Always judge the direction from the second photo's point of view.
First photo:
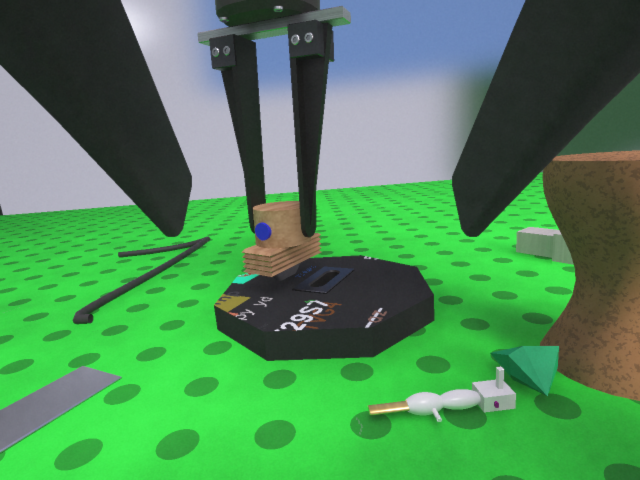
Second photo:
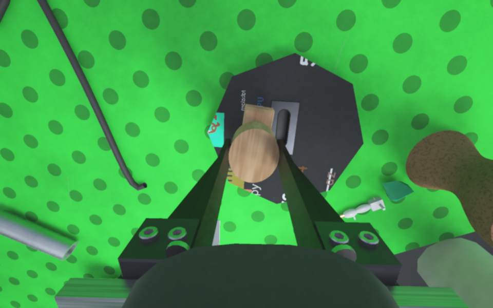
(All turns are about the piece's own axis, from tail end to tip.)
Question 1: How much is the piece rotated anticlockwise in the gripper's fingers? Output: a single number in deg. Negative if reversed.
-8
